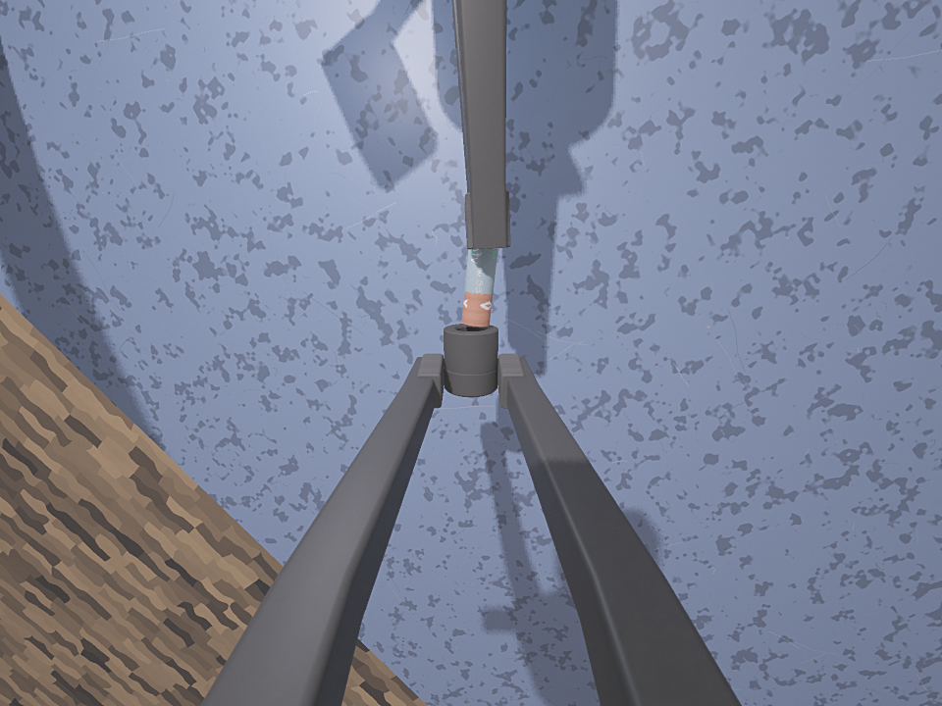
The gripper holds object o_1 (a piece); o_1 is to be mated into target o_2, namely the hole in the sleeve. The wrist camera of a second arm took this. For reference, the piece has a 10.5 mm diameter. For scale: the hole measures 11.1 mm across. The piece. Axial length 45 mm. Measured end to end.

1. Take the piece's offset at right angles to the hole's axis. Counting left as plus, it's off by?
-1.7 mm
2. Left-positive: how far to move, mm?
1.7 mm
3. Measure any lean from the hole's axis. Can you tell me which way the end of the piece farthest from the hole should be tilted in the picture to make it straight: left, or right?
Left
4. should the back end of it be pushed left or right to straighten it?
left
